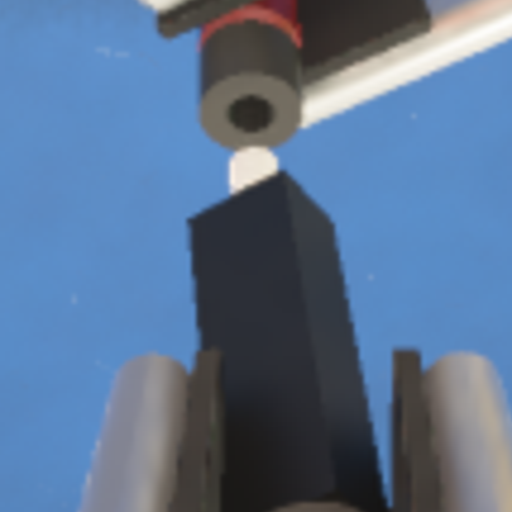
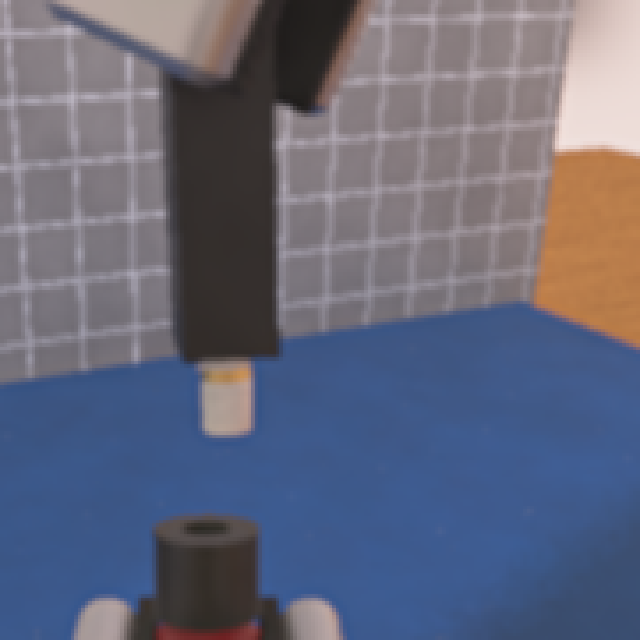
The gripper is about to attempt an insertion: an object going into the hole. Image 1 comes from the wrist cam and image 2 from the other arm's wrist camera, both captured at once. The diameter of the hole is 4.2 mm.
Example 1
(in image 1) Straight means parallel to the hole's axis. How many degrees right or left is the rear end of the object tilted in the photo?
4° right.
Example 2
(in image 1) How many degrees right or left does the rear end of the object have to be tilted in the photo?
4° left.
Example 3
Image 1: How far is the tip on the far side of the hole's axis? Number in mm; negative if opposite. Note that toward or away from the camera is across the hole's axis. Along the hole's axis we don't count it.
-2.0
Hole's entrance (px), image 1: x=251, y=114
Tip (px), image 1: x=253, y=164
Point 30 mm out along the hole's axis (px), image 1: x=258, y=385
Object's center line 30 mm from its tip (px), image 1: x=296, y=464
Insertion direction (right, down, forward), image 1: [-0.06, -0.67, 0.74]
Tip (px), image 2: x=227, y=428
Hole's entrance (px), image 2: x=206, y=528
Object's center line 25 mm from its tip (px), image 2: x=215, y=102
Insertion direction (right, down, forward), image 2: [0.01, 0.97, 0.26]
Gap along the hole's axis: 8.7 mm
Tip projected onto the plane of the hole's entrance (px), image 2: x=228, y=531
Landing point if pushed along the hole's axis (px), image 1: x=251, y=96
